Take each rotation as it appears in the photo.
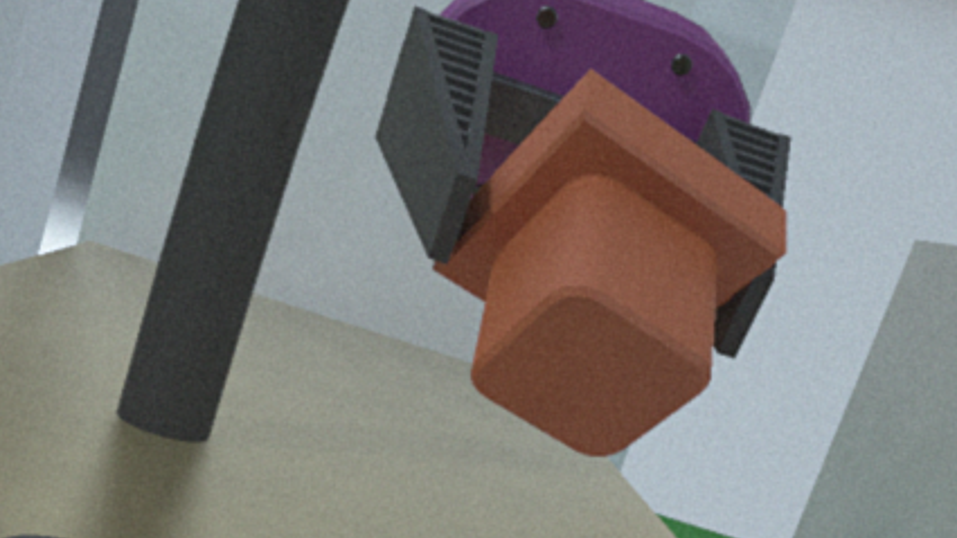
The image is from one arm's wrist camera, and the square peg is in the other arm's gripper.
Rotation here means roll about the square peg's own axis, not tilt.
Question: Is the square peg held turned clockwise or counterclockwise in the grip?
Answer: clockwise
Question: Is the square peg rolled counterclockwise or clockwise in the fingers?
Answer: clockwise
